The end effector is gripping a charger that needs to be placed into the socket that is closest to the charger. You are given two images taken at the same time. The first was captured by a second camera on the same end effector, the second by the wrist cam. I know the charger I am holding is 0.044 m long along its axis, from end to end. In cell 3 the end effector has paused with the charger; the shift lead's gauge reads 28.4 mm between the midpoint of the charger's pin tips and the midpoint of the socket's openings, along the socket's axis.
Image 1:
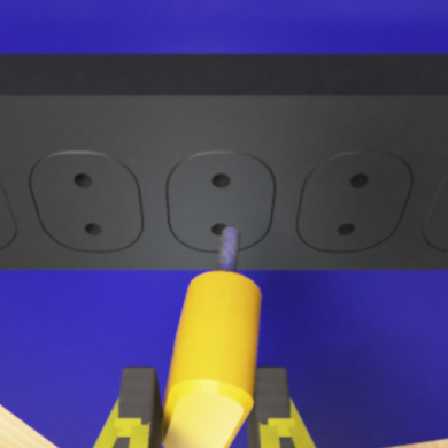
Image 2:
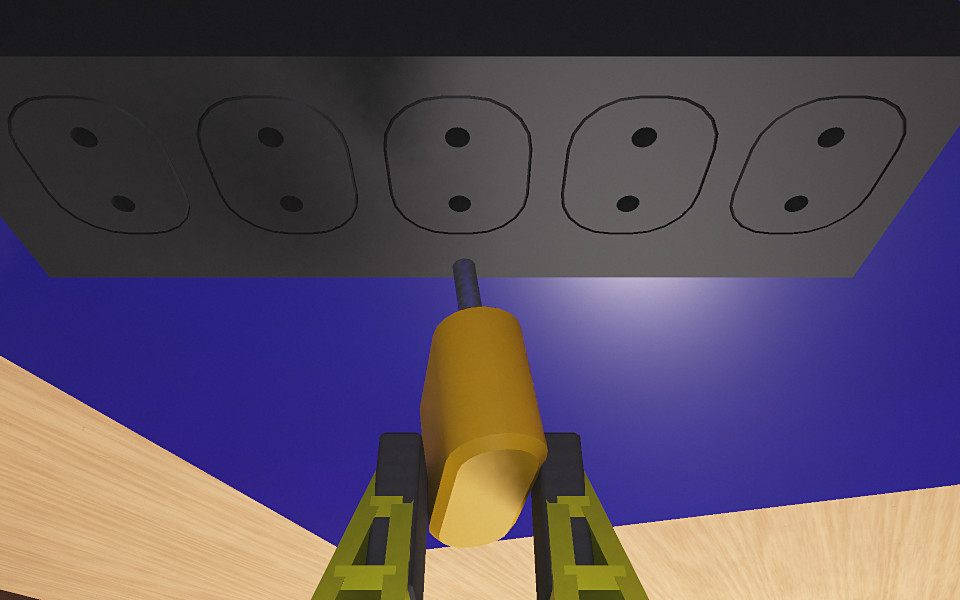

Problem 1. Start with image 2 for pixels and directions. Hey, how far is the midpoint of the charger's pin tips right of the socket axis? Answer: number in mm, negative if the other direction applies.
0.3
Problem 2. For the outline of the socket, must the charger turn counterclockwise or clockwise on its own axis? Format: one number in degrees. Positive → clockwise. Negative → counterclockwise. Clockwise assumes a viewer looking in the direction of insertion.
-9.9
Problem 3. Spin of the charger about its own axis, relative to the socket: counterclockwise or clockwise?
clockwise
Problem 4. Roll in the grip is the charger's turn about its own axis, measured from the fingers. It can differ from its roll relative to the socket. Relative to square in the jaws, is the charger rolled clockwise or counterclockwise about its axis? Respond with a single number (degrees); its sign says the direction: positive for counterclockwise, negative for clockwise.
-9.6
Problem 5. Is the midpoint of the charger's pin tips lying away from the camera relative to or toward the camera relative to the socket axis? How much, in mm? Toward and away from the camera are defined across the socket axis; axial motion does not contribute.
away, 8.5 mm
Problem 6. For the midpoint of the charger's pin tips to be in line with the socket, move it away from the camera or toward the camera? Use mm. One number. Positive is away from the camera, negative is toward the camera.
-8.5
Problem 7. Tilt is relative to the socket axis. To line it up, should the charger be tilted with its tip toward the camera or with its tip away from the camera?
Tilt it 4.3° with its tip toward the camera.
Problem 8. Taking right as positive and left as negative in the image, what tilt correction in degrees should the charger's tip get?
7.1°
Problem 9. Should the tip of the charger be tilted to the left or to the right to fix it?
The tip should be tilted to the right.
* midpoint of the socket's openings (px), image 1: (220,206)
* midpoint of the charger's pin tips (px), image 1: (223,256)
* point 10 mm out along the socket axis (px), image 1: (221,229)
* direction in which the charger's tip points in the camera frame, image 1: [0.13, -0.77, 0.63]
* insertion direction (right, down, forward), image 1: [0.00, -0.73, 0.68]
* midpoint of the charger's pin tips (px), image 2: (456,297)
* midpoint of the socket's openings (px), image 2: (458,172)
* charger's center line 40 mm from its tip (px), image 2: (481,478)
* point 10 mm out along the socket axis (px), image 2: (457,204)
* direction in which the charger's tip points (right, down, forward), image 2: [-0.13, -0.74, 0.66]
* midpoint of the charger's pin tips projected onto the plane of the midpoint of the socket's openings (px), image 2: (459,200)
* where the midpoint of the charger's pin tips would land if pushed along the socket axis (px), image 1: (221,183)
